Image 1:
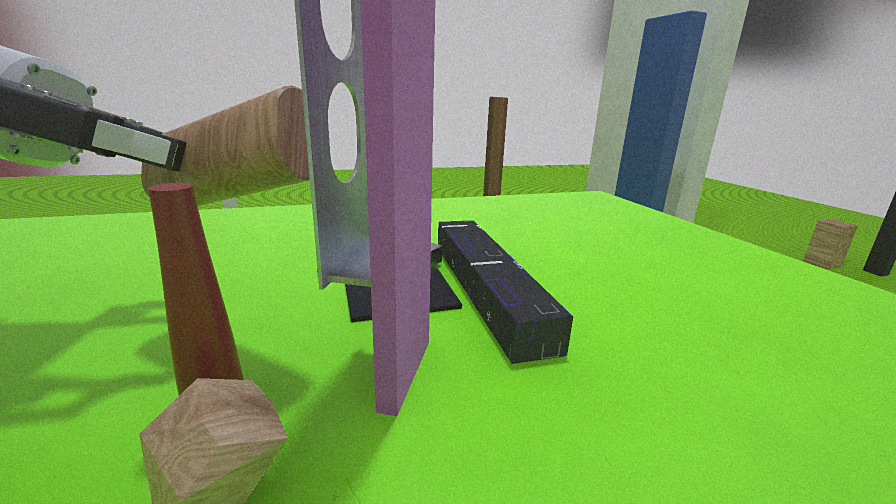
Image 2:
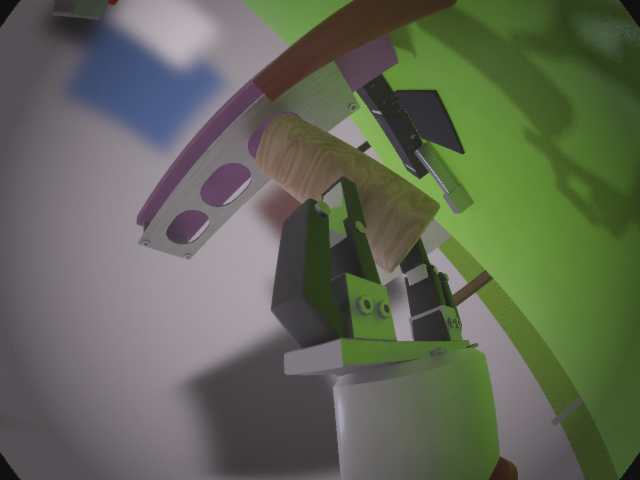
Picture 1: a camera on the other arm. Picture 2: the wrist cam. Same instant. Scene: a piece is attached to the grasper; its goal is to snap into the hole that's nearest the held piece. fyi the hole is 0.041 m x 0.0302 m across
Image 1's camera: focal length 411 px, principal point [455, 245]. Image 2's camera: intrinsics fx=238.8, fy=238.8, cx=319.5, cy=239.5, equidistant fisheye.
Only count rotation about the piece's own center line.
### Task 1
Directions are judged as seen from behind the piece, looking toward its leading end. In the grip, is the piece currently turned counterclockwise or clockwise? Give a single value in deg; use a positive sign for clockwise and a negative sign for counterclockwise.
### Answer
-16.0
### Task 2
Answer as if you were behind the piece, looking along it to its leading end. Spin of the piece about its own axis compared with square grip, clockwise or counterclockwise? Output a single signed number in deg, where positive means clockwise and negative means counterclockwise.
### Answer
-16.0
